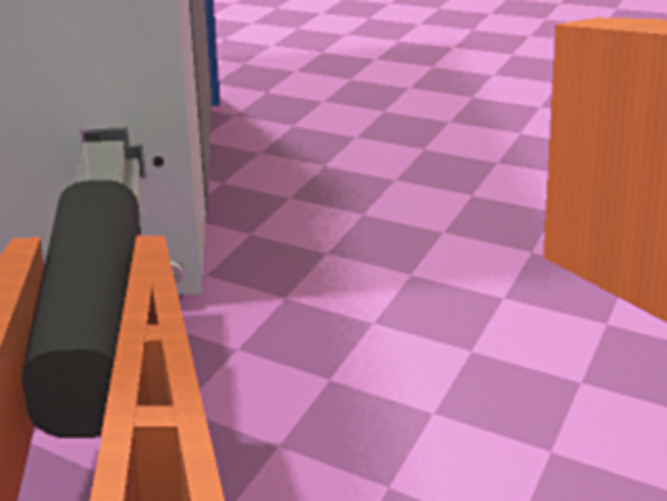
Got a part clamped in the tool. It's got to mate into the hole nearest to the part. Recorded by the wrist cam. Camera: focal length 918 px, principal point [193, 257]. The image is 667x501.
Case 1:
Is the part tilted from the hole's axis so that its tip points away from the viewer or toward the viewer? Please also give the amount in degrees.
toward, 1°
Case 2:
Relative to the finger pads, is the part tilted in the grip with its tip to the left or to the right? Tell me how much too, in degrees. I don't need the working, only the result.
left, 2°
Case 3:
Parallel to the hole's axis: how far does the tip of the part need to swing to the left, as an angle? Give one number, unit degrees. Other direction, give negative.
-3
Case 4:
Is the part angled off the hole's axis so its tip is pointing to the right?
no
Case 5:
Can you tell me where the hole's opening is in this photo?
[108, 163]
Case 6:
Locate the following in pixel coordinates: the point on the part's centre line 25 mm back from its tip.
[95, 254]
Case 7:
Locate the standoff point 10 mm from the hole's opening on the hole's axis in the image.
[101, 191]
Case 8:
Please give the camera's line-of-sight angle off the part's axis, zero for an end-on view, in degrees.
28°
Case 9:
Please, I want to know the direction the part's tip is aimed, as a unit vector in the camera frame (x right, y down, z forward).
[-0.01, -0.55, 0.84]
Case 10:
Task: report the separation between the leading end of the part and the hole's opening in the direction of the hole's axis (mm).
3 mm
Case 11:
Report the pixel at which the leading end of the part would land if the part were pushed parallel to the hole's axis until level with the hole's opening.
[108, 163]
